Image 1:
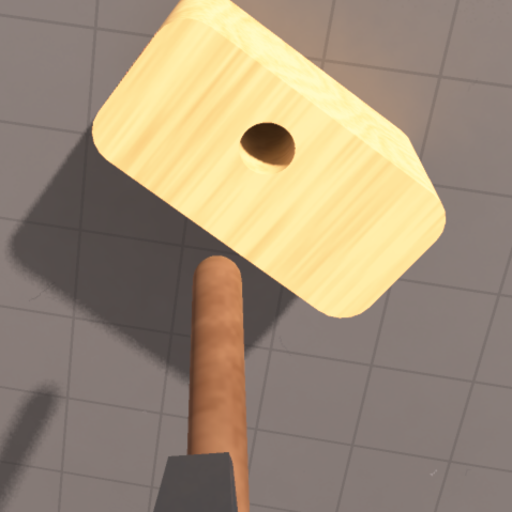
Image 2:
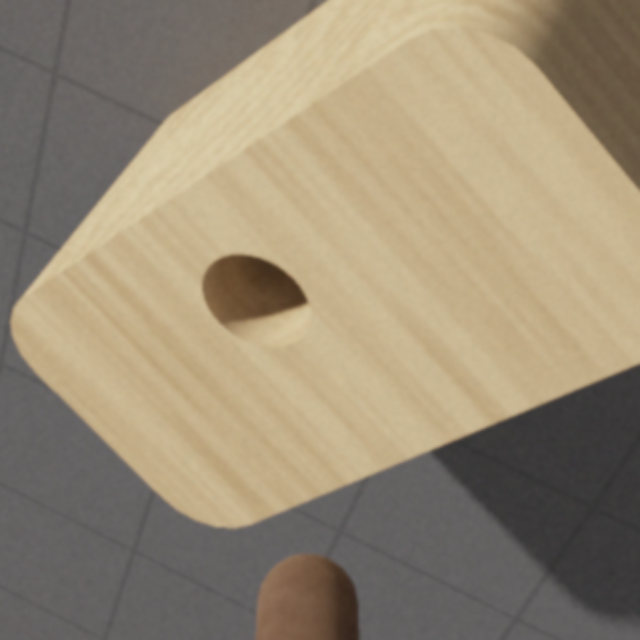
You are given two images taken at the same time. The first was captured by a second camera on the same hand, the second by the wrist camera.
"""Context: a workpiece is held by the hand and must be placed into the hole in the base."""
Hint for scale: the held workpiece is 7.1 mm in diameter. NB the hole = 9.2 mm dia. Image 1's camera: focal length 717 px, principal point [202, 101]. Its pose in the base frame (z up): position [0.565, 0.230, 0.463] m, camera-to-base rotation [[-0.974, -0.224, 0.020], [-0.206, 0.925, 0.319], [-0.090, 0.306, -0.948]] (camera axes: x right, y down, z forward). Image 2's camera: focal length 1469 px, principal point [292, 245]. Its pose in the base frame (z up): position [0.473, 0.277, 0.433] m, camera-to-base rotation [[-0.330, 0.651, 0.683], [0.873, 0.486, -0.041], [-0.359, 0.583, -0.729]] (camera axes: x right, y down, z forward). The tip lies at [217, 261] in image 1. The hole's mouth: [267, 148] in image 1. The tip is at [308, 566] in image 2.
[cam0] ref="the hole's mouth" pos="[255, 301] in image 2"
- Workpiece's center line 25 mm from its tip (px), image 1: [217, 425]
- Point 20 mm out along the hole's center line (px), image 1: [266, 202]
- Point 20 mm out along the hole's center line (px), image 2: [145, 480]
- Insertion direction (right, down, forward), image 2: [0.36, -0.58, 0.73]
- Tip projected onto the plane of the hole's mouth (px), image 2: [380, 414]
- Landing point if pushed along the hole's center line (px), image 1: [223, 211]

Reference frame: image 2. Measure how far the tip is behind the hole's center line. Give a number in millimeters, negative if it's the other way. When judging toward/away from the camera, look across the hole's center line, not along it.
4.6

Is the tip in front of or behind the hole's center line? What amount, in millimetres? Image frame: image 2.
Behind, 4.6 mm

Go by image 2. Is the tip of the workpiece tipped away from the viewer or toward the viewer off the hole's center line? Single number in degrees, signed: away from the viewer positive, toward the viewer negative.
8.0

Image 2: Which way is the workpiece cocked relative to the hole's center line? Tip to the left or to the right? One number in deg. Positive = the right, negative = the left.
-18.6

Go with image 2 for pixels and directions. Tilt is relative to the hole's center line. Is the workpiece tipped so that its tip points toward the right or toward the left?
Its tip points toward the left.

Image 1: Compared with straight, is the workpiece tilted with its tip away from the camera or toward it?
It's tilted with its tip toward the camera.

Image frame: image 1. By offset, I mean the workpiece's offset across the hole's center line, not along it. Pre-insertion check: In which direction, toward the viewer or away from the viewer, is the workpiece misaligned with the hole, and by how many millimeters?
Away from the viewer, 12.2 mm
